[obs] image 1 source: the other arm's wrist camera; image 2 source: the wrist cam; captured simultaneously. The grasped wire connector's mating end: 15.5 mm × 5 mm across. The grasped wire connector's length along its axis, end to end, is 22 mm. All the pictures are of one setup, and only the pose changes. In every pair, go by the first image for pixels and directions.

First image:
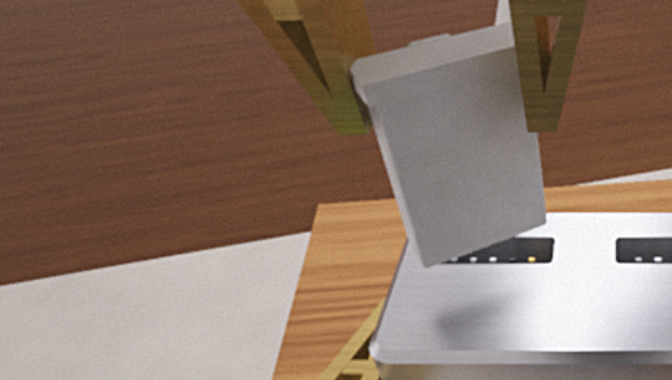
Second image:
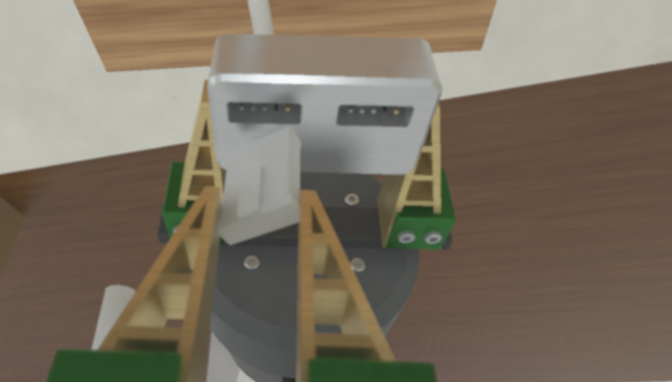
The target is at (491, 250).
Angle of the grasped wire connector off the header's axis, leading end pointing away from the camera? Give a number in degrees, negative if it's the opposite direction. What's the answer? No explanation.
0
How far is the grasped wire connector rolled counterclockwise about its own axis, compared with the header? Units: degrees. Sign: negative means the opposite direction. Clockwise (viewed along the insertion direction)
31
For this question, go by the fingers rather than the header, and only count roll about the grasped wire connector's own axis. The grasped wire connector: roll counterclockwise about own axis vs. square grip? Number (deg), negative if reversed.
31
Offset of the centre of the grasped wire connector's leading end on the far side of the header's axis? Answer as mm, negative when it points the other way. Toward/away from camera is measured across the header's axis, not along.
-4.3

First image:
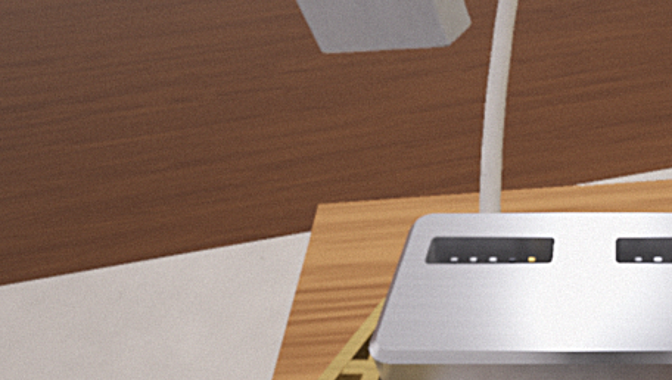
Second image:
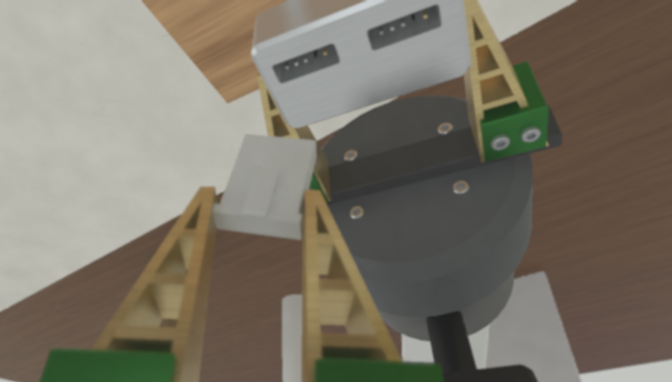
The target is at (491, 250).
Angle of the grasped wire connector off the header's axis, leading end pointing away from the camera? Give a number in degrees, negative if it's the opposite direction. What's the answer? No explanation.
-4
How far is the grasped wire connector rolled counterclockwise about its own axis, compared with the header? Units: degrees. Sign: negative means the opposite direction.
-19
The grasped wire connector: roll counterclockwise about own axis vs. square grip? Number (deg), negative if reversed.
6
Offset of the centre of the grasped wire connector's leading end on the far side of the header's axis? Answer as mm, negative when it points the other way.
1.7

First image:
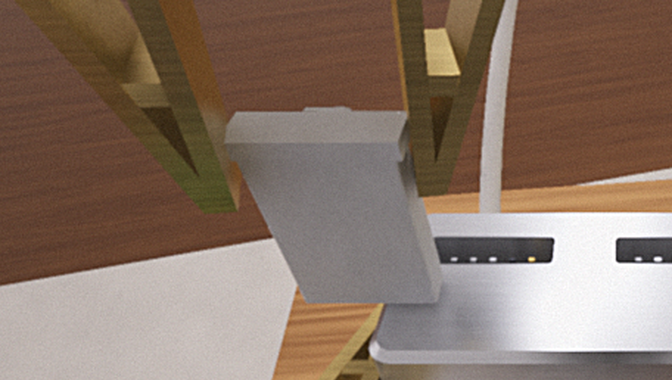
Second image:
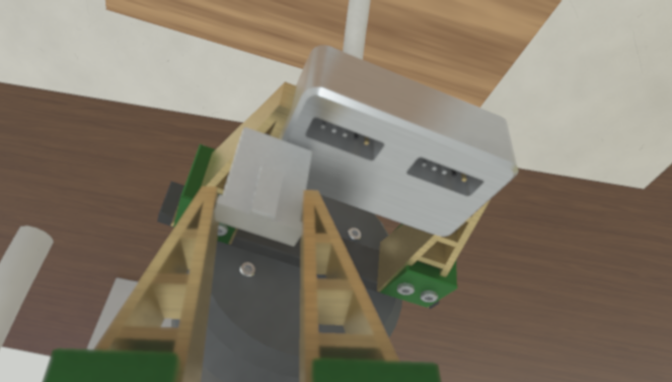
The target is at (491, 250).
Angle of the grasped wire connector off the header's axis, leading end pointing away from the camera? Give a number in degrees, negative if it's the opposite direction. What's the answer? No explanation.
2
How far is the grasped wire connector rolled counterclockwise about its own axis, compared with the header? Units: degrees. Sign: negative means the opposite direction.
0
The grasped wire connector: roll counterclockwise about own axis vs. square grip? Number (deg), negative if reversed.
-17
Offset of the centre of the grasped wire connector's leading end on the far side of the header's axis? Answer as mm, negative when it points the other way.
-3.2

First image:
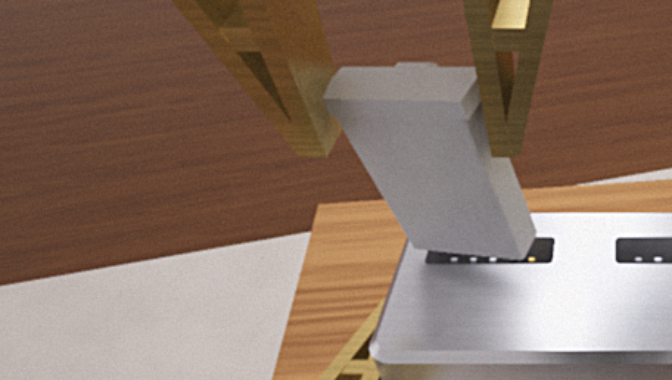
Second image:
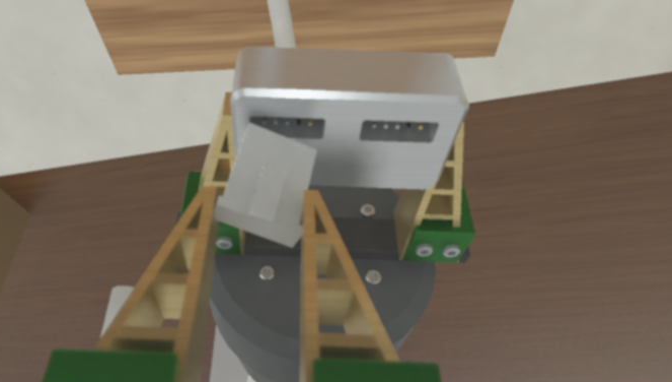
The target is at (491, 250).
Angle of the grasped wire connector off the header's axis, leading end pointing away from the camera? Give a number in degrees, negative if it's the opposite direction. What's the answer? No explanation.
3
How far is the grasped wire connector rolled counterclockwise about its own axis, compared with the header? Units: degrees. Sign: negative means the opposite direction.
-18
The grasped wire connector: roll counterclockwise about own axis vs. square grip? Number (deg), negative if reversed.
-17
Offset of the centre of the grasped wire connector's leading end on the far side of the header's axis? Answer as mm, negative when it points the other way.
-1.3

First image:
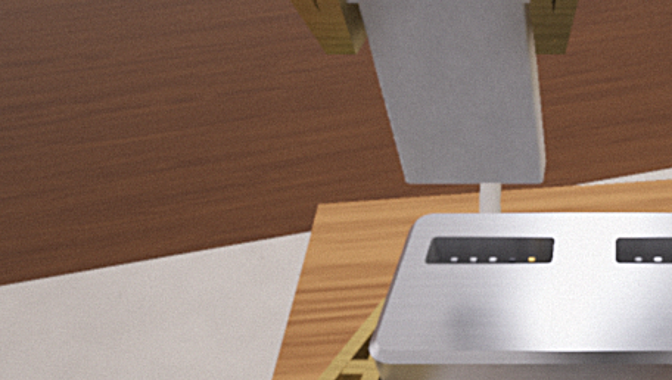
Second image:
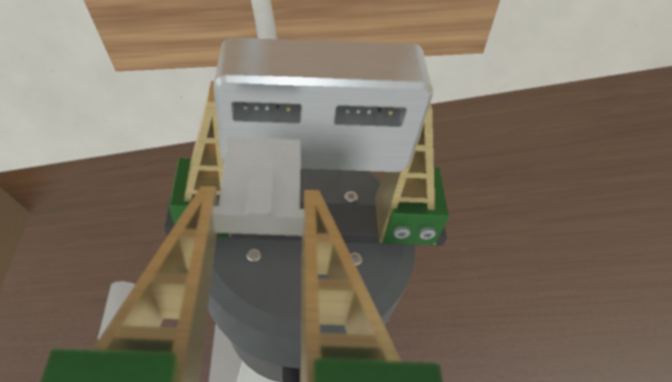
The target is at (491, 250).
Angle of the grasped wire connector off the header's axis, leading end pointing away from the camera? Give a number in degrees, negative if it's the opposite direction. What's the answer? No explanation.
0
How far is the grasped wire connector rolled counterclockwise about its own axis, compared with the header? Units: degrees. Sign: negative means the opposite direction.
0
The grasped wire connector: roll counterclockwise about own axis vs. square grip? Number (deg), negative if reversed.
0
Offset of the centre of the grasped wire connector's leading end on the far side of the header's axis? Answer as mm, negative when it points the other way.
0.0
